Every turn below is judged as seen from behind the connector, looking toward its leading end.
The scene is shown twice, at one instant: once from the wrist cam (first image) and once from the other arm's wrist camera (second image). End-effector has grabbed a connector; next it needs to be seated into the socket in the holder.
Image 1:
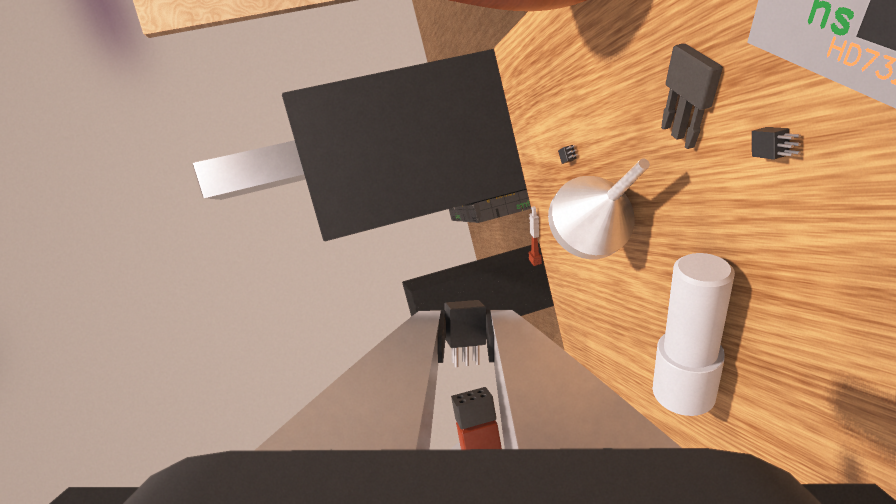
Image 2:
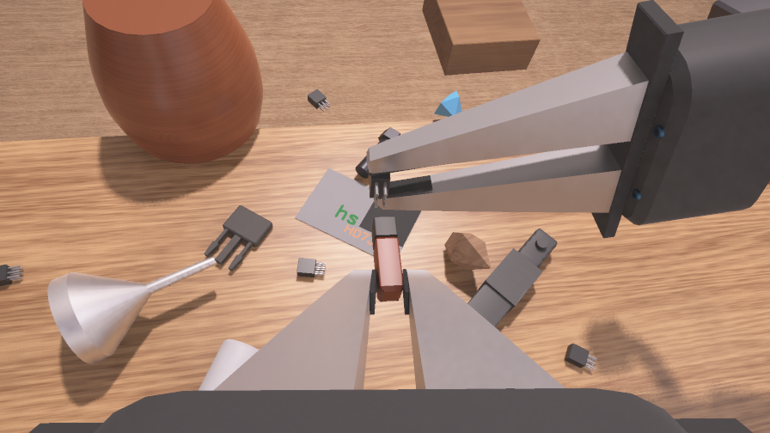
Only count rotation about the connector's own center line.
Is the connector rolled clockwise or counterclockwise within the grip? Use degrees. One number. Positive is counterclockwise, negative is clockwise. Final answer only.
14
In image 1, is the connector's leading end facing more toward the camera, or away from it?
Away
